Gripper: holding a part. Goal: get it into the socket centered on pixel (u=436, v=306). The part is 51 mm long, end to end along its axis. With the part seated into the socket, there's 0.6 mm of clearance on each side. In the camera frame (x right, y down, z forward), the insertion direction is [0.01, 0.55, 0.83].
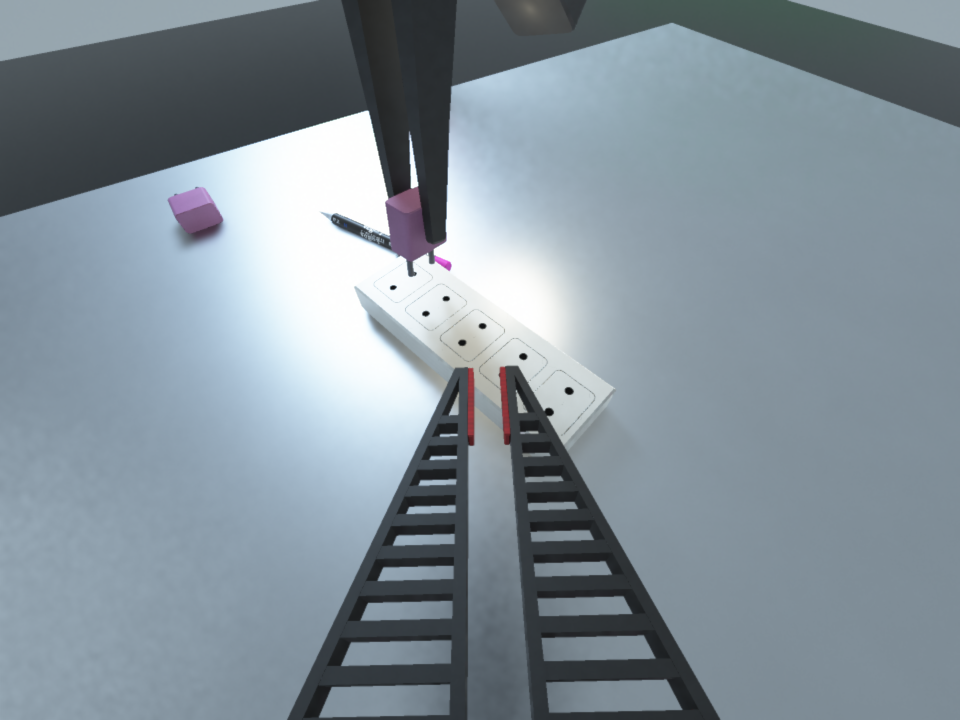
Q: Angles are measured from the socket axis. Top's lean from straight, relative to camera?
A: 4° away from the camera.
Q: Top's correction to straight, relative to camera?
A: 4° toward the camera.
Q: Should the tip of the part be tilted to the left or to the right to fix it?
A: The tip should be tilted to the right.
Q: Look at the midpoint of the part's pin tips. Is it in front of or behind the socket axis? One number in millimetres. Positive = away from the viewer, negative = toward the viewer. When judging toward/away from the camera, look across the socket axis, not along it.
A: 18
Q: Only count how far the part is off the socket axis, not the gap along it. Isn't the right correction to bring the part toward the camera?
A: Yes
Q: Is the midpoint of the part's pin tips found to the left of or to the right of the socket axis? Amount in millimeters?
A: Left, 5 mm
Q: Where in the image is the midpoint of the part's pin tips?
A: (421, 269)
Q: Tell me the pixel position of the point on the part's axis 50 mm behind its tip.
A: (416, 199)
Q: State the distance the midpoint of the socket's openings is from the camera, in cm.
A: 27.0 cm
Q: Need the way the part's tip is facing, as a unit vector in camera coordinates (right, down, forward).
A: [-0.05, 0.62, 0.78]
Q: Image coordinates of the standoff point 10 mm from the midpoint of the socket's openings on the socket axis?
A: (434, 296)
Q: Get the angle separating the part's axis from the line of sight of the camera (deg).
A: 52 degrees
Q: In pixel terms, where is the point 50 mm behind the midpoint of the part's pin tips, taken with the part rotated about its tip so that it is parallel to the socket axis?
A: (409, 203)
